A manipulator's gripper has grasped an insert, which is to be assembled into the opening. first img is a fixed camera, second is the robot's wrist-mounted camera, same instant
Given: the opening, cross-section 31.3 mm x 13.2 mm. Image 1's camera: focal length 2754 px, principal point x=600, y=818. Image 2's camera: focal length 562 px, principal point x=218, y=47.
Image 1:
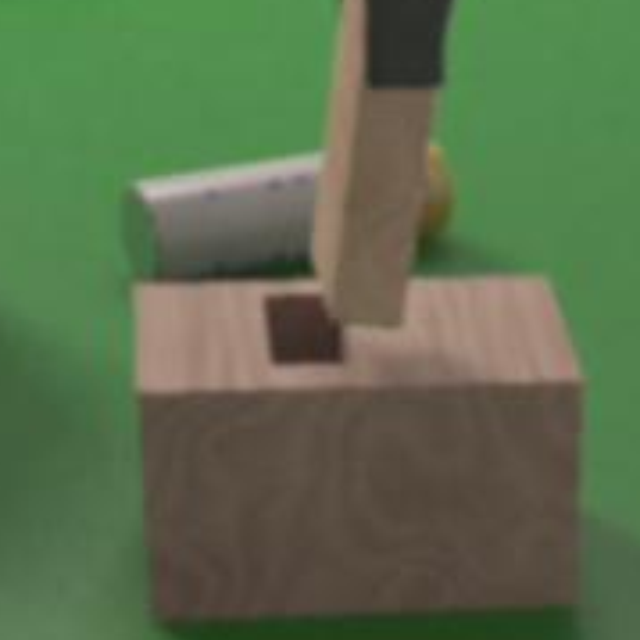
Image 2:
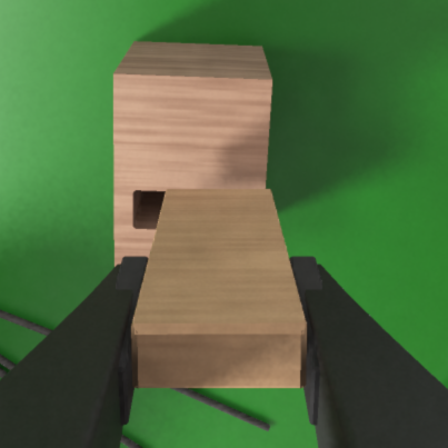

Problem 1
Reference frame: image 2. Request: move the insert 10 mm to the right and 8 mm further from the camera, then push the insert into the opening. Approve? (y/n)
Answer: No. That move goes the wrong way. Swing the insert's tail end 8° further from the camera, pivoting on its tip. Turn it 2° clockwise, as seen from its tail end. Move the insert 10 mm to the left and 8 mm further from the camera. Then slide it straight in.

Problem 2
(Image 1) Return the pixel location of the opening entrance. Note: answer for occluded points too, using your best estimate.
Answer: x=305, y=328

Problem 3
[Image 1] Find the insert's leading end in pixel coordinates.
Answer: x=355, y=294

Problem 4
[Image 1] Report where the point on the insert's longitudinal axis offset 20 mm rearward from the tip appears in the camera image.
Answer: x=371, y=175

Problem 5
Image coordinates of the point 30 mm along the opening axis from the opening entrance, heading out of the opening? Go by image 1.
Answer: x=302, y=153

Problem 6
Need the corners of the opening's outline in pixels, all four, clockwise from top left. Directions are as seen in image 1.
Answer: x=261, y=294, x=338, y=292, x=352, y=364, x=270, y=366

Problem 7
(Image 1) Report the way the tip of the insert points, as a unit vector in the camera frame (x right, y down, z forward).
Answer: [-0.17, 0.85, 0.50]

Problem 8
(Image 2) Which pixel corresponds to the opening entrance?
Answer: x=183, y=211

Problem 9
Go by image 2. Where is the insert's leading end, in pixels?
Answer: x=218, y=207

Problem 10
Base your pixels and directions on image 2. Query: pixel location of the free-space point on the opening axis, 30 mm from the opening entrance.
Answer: x=176, y=272

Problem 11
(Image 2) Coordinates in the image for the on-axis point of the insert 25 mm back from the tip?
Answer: x=218, y=247

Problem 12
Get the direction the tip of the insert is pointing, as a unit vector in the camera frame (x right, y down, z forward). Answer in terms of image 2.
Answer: [0.00, -0.10, 0.99]

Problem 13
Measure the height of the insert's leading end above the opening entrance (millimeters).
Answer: 10

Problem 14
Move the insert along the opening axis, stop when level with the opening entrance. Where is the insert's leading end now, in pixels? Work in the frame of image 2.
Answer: x=218, y=190

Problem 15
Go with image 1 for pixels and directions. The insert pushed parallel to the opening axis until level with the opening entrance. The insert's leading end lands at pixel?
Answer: x=355, y=351
